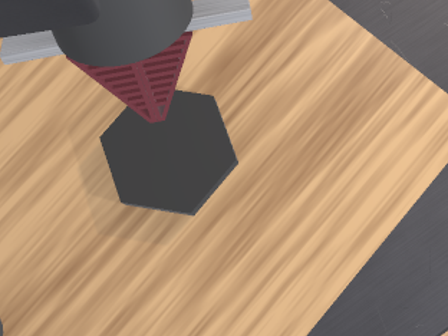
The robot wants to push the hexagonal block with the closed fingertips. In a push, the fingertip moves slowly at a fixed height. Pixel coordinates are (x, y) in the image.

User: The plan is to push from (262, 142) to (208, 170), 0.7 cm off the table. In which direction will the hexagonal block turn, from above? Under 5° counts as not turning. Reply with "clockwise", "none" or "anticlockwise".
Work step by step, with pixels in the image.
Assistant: In the image, it goes mostly left.
The center of mass is at (169, 150).
The push's line passes below the center of mass.
Pushing left, below the center of mass, turns it clockwise.
Answer: clockwise
